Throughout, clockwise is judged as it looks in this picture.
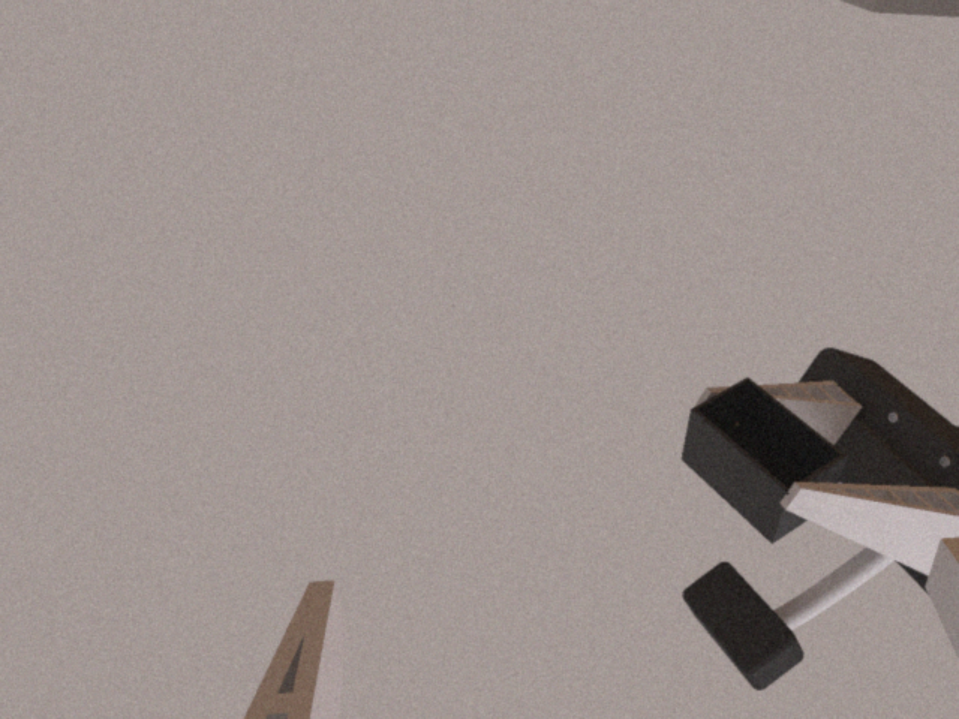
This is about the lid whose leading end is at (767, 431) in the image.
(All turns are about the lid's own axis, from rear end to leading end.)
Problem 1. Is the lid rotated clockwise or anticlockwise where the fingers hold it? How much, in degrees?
13° anticlockwise
